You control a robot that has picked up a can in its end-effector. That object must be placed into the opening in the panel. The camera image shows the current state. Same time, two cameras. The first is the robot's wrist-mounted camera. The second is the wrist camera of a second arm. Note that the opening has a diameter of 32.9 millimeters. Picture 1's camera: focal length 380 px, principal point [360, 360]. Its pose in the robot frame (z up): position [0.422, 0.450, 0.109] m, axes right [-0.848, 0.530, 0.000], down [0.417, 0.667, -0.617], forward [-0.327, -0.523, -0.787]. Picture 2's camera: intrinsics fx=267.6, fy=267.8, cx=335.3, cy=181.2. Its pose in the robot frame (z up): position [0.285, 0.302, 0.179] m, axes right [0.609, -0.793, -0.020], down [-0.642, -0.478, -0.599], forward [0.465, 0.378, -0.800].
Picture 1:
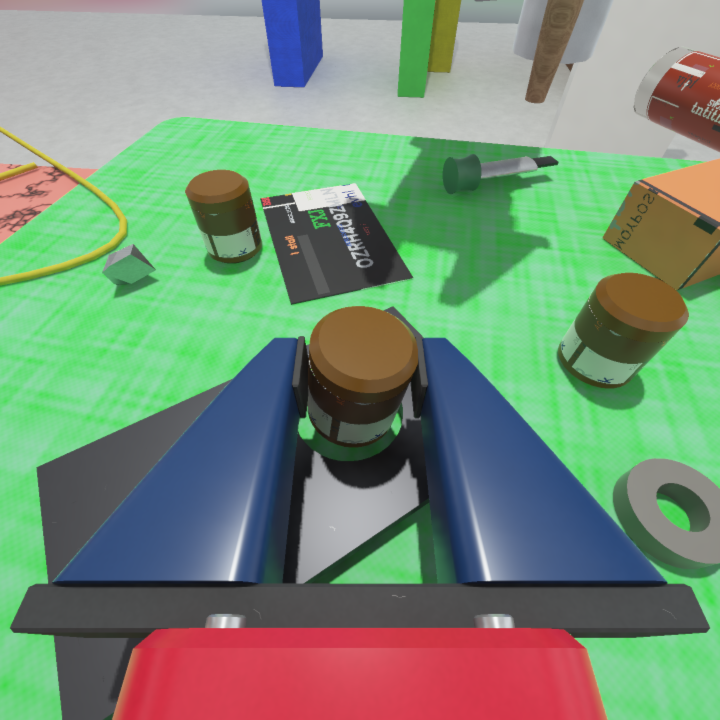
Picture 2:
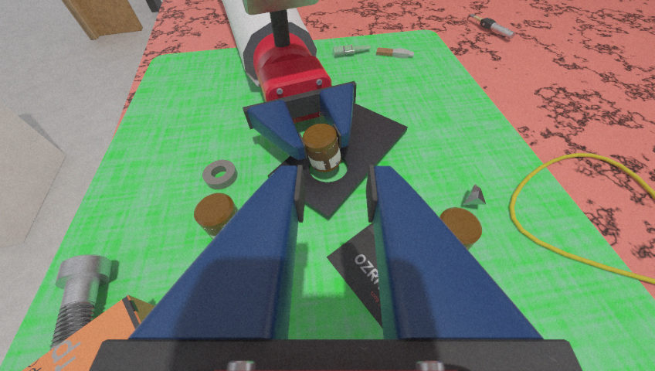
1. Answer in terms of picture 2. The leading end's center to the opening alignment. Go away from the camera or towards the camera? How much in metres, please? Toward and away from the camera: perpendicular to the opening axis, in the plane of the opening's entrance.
towards, 0.0020 m
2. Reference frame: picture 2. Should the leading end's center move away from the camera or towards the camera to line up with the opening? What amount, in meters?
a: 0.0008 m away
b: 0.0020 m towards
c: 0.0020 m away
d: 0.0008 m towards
b
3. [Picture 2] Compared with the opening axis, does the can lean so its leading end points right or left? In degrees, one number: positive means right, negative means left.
7
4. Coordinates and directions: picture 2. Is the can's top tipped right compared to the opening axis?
no
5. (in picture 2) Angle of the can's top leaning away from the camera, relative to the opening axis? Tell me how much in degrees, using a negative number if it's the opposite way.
-1
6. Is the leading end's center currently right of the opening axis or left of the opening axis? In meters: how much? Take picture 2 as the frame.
left, 0.0012 m
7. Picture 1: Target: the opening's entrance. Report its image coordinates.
[349, 409]
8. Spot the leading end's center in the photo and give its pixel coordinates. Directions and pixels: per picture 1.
[350, 409]
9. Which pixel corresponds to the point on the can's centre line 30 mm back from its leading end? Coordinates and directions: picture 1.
[364, 346]
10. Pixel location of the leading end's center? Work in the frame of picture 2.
[326, 161]
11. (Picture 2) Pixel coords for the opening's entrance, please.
[328, 166]
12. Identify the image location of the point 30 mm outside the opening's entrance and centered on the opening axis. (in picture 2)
[326, 140]
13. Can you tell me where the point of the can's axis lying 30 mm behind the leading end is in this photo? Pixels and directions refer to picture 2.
[319, 135]
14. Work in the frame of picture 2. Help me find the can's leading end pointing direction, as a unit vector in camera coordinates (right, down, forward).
[0.15, 0.58, 0.80]
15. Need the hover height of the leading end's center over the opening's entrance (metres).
0.0038 m
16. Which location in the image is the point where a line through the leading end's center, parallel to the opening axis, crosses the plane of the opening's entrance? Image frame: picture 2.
[326, 164]
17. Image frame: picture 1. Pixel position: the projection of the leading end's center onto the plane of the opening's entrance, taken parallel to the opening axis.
[350, 416]
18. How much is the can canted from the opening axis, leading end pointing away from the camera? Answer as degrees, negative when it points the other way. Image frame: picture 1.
2
